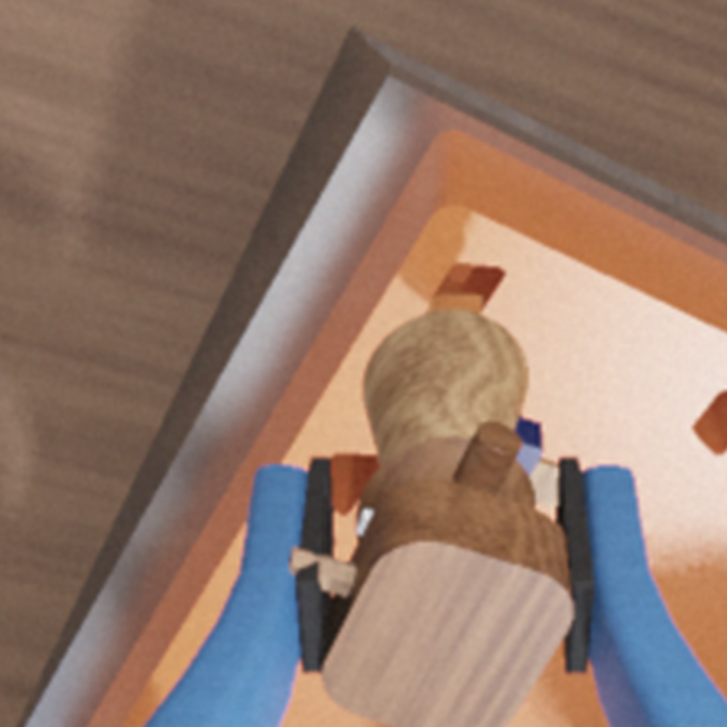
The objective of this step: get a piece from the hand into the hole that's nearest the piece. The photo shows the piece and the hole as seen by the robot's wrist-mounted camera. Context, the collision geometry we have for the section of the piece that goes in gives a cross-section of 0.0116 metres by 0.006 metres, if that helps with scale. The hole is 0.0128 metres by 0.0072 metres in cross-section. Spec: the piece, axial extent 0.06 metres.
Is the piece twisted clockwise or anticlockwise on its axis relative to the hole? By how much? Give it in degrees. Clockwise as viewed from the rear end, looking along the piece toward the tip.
6° anticlockwise
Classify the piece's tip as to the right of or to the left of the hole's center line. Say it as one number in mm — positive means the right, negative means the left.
-2
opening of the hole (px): (462, 295)
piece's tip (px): (445, 322)
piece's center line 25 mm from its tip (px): (445, 435)
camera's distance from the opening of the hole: 20.8 cm
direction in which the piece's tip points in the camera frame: [0.00, -0.58, 0.82]
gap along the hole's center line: 6 mm
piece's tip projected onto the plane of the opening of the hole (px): (445, 296)
